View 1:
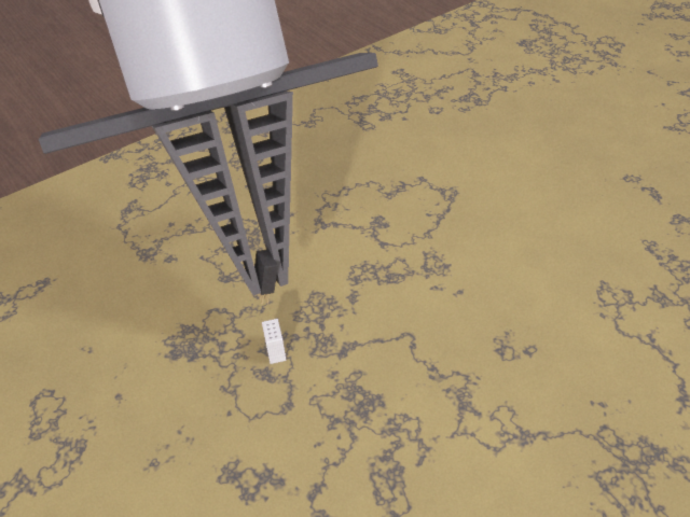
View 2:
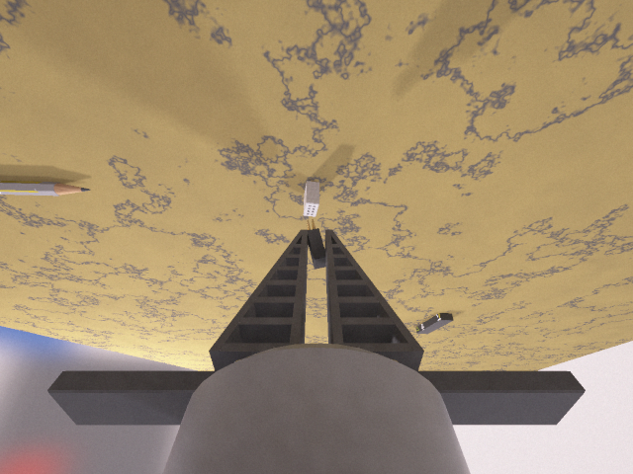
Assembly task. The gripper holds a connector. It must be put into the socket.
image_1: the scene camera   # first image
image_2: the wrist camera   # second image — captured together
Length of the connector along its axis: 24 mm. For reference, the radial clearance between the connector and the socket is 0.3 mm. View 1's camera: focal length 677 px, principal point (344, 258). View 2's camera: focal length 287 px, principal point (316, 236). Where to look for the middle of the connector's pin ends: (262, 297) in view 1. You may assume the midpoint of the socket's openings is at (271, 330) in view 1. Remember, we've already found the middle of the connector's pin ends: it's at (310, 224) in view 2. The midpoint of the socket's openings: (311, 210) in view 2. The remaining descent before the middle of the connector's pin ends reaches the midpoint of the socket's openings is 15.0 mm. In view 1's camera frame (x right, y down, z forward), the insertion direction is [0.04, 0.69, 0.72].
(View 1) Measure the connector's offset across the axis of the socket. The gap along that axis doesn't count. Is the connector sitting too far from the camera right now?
Yes
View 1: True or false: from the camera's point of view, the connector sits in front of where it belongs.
False
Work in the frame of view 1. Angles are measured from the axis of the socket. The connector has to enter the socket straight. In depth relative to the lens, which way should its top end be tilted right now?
Toward the lens
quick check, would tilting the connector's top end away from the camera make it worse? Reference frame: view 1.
yes
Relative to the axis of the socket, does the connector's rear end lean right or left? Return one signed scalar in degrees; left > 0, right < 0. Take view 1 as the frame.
-13
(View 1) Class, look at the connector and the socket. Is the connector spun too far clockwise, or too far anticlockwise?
anticlockwise
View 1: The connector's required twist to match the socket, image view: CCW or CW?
CW
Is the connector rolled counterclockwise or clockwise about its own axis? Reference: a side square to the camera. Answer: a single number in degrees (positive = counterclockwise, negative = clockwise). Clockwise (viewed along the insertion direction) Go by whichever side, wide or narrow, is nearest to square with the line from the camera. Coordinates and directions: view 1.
23
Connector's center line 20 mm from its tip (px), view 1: (266, 264)
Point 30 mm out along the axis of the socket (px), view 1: (263, 286)
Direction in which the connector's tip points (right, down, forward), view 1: [-0.17, 0.75, 0.64]
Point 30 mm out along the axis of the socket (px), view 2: (310, 256)
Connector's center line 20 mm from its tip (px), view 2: (318, 256)
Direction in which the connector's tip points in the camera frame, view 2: [-0.22, -0.83, 0.52]
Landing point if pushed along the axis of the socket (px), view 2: (310, 201)
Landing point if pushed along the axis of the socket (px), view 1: (266, 318)
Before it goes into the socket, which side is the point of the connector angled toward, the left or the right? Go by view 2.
It's angled toward the left.
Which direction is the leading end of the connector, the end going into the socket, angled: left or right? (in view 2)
left
